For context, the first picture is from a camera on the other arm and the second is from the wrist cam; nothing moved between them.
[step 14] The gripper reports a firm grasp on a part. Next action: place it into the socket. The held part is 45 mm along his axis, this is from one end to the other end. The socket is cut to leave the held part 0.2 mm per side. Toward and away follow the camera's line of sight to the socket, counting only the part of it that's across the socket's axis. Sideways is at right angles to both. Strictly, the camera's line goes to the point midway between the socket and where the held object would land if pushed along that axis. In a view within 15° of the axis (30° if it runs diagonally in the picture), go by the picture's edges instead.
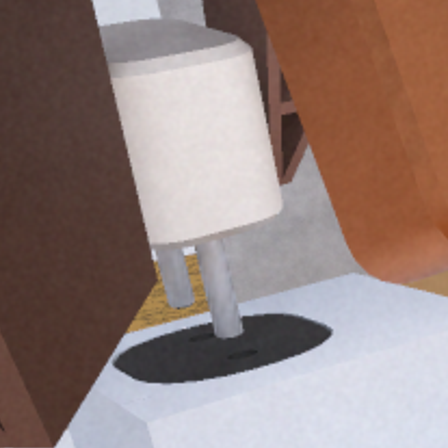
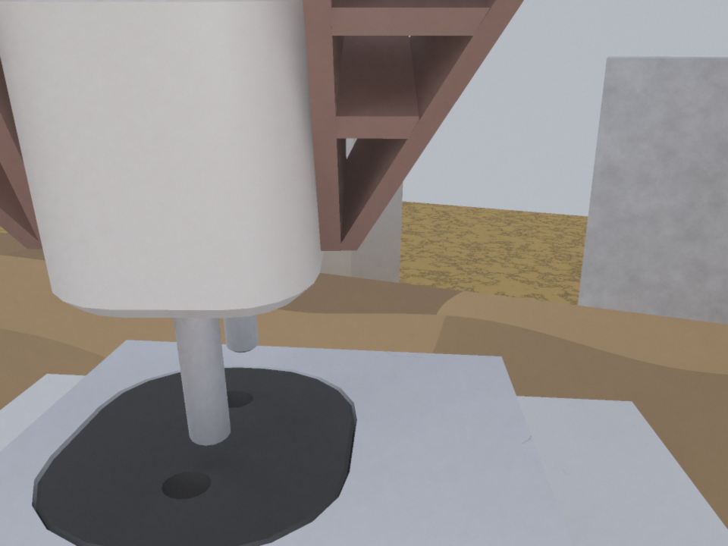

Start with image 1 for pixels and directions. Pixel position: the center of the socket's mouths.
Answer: [222, 345]

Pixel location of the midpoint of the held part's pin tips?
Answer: [205, 319]

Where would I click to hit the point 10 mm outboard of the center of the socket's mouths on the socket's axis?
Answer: [205, 286]

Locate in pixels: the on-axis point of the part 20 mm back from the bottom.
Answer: [177, 203]

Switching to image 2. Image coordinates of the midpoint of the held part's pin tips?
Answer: [228, 386]

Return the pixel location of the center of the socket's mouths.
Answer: [213, 436]

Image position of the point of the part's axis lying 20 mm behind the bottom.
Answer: [212, 232]

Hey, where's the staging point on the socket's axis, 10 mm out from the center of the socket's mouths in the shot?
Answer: [209, 355]

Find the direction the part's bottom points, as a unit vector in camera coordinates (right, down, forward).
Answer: [0.00, 0.91, 0.41]

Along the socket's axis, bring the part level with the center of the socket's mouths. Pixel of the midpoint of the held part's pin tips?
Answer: [229, 411]

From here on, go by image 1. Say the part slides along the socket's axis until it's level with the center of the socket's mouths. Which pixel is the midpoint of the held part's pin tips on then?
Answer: [211, 339]

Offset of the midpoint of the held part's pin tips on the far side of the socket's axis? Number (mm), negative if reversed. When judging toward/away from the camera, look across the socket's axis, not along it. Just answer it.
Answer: +5.9

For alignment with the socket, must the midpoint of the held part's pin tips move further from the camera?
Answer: No

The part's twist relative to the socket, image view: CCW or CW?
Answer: CCW

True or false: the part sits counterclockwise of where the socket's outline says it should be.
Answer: True.

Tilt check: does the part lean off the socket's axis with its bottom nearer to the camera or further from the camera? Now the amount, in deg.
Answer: 9° further

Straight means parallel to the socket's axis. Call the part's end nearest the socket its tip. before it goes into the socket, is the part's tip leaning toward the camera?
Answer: no

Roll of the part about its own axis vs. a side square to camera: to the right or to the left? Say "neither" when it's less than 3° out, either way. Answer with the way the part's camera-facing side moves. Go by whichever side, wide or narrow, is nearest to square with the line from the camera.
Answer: Right

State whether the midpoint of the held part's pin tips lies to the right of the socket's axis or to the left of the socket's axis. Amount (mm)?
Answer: 1.4 mm left

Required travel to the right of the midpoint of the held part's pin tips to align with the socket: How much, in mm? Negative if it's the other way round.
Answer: +1.4

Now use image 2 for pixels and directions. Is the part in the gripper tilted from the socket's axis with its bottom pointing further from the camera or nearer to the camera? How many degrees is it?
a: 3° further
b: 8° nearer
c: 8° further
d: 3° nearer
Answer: c
